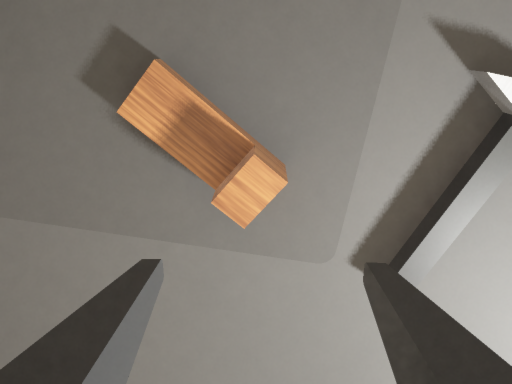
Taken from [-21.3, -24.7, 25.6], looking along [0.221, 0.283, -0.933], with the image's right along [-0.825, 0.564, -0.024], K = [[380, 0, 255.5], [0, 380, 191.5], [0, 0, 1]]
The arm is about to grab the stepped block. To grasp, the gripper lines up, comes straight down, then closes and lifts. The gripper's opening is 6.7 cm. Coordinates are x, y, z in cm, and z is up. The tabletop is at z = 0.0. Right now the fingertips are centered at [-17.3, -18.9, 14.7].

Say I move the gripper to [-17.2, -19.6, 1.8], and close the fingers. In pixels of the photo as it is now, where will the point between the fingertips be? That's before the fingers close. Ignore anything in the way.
[257, 153]

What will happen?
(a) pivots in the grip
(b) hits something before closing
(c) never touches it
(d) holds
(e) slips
e

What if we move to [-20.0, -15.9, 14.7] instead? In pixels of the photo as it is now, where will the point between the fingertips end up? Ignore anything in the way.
[378, 295]

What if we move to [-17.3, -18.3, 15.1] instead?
[273, 288]

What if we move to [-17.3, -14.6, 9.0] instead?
[311, 268]

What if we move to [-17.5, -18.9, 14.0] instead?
[268, 254]

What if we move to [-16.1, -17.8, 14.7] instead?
[251, 308]

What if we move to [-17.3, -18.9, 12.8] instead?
[263, 242]

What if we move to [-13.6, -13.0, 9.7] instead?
[268, 332]

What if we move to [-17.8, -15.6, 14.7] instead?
[326, 329]
